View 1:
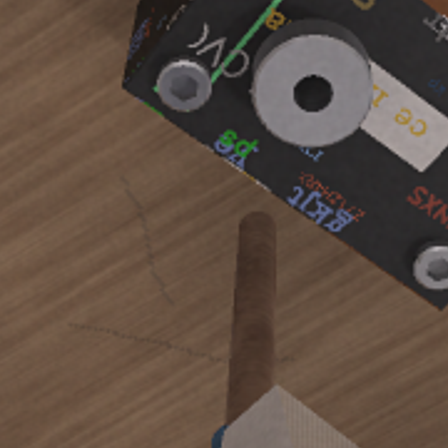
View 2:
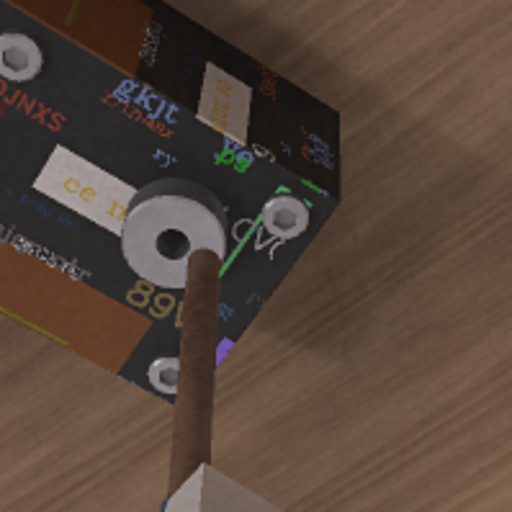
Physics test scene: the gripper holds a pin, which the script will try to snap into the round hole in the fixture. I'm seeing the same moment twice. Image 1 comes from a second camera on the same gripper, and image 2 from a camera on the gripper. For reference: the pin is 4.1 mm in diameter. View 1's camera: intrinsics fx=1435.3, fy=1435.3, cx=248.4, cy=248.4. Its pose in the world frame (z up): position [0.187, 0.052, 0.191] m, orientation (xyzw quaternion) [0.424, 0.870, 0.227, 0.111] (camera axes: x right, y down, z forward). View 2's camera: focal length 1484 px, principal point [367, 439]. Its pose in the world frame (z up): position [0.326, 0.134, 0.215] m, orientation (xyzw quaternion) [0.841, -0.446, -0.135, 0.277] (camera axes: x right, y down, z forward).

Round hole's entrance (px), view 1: [313, 93]
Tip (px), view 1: [257, 228]
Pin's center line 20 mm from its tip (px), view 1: [253, 316]
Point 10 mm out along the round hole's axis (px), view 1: [316, 129]
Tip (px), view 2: [204, 262]
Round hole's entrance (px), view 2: [172, 244]
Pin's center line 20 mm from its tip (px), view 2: [197, 360]
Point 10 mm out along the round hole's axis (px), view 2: [166, 281]
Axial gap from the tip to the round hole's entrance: 19 mm
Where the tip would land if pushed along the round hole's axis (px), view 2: [214, 191]
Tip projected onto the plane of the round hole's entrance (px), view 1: [256, 151]
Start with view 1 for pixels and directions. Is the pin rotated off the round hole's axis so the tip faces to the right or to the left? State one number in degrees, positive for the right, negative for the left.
1
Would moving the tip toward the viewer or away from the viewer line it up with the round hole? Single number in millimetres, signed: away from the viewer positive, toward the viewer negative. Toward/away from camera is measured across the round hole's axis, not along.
-7
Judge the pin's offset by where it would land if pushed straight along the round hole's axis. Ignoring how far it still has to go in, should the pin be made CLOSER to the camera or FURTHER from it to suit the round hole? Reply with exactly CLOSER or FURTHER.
CLOSER
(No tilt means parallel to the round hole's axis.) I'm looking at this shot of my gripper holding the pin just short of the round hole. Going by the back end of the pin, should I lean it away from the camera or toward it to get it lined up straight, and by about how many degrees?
Away from the camera, 4°
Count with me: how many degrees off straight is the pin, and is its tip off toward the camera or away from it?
4 degrees, away from the camera.
